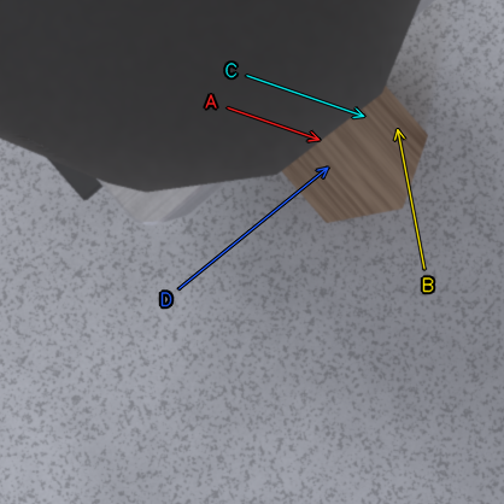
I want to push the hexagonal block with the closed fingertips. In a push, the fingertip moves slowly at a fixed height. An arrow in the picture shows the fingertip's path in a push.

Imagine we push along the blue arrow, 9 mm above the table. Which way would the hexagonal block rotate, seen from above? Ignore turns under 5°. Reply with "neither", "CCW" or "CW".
neither
